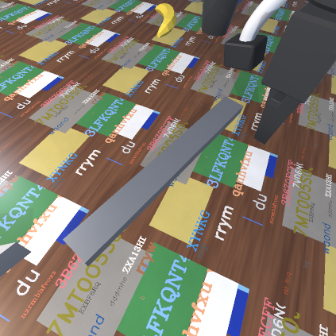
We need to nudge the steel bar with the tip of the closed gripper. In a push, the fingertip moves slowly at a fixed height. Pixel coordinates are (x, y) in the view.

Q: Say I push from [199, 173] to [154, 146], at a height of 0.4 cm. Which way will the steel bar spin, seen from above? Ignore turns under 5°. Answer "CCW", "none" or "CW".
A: CCW
